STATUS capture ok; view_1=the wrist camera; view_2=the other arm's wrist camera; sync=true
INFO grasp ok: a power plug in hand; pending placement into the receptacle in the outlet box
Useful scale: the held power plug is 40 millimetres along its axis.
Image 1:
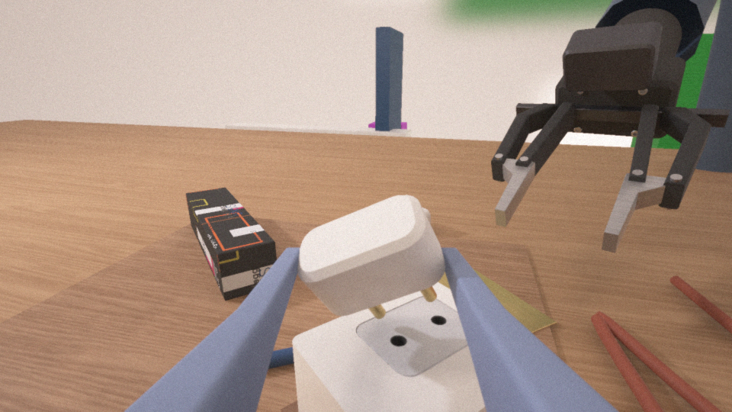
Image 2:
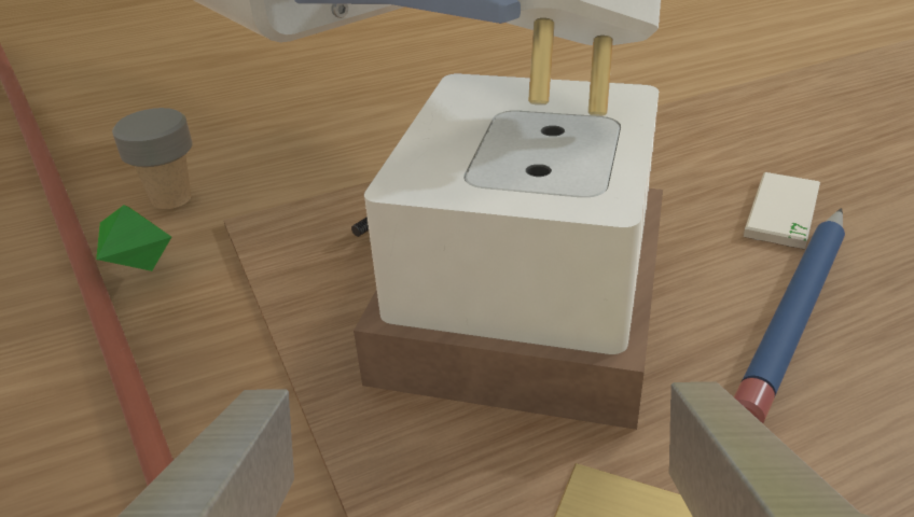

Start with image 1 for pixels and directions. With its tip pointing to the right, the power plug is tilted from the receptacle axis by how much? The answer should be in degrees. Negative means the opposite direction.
+22
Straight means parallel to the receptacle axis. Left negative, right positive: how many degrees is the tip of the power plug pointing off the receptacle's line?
22°
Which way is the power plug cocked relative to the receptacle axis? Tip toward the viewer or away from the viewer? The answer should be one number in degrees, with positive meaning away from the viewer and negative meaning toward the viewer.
+25
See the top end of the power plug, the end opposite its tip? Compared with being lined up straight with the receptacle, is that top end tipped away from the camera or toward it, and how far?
Toward the camera, 25 degrees.
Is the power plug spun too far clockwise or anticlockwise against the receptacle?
clockwise
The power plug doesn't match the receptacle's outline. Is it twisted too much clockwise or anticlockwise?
clockwise
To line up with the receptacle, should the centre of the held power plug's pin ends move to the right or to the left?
right
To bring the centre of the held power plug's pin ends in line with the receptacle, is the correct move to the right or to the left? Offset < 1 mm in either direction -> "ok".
right
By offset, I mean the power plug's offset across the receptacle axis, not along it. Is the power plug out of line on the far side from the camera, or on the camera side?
On the far side from the camera, 1 mm.
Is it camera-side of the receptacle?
No.
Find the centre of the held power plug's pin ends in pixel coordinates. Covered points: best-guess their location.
[405, 305]
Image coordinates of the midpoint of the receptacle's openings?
[419, 330]
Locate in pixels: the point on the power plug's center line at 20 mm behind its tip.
[382, 272]
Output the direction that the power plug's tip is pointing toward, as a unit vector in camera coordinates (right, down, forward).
[0.41, 0.68, 0.61]
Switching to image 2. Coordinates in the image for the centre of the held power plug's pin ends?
[568, 109]
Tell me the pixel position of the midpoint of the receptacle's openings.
[545, 149]
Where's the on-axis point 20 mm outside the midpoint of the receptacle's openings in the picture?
[547, 64]
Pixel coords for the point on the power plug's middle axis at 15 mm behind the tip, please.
[574, 40]
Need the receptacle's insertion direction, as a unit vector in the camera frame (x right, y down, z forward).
[0.05, 0.81, 0.58]
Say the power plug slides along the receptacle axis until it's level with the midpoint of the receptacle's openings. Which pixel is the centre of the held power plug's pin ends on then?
[567, 145]
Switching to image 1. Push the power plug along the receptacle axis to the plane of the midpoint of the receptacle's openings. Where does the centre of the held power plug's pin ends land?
[404, 326]
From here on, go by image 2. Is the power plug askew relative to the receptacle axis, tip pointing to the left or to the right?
left
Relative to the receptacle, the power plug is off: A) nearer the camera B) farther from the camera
B
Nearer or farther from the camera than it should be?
farther
